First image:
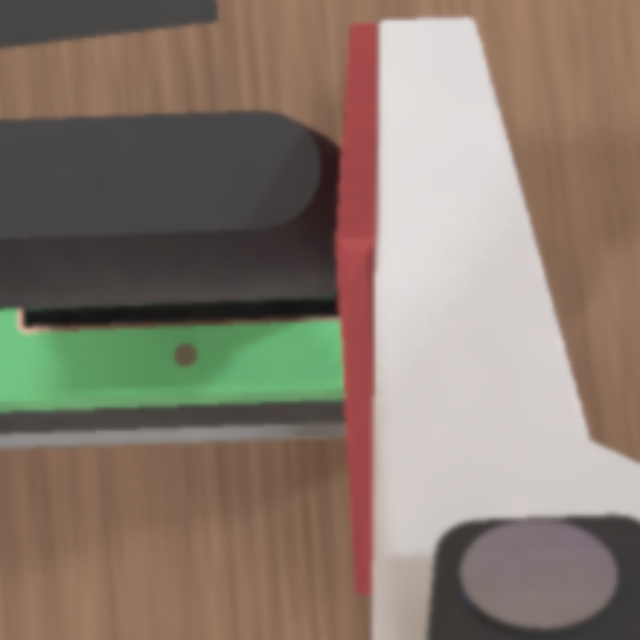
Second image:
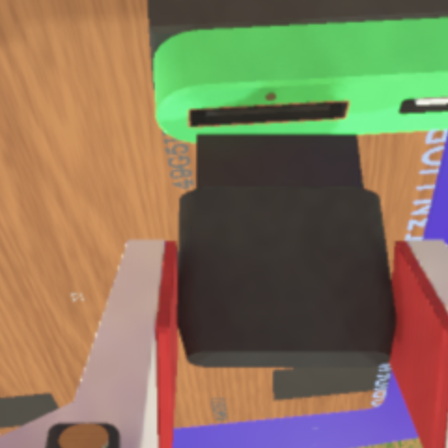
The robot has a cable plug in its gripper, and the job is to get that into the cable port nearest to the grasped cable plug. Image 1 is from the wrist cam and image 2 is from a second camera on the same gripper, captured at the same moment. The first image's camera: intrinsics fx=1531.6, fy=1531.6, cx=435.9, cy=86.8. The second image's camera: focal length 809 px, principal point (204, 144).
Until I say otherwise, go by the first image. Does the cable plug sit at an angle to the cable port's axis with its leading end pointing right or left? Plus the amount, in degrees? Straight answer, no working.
Left, 4 deg
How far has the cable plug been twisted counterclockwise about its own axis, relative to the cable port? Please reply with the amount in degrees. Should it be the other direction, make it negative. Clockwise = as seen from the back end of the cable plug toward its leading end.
1
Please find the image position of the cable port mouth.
(187, 292)
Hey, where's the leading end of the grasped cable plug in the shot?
(163, 275)
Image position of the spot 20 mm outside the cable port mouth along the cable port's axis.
(127, 257)
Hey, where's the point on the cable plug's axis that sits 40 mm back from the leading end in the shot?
(53, 177)
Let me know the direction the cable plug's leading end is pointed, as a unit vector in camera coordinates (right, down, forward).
[-0.01, 0.26, 0.97]
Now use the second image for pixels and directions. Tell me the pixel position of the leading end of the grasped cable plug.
(275, 140)
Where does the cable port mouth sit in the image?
(268, 114)
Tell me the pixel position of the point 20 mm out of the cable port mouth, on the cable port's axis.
(282, 209)
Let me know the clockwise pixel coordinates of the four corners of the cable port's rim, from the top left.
(189, 109), (348, 101), (344, 118), (190, 126)
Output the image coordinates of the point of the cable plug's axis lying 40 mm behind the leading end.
(288, 357)
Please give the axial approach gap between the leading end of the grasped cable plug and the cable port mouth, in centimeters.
0.5 cm
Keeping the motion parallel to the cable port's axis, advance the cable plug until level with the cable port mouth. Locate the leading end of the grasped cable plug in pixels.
(272, 116)
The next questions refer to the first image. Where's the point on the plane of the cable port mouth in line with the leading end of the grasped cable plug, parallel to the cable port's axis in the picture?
(178, 283)
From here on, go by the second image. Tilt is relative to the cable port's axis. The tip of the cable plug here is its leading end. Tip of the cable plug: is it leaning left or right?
Right.
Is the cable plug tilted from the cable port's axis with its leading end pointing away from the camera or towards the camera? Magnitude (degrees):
Away, 1 deg
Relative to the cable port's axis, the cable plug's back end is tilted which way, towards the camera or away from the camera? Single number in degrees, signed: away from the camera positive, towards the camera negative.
-1
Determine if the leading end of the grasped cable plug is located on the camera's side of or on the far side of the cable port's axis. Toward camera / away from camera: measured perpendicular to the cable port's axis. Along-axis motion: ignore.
Far side
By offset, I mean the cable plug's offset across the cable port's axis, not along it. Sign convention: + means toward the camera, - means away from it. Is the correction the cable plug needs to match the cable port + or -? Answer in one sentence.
The correction is +.
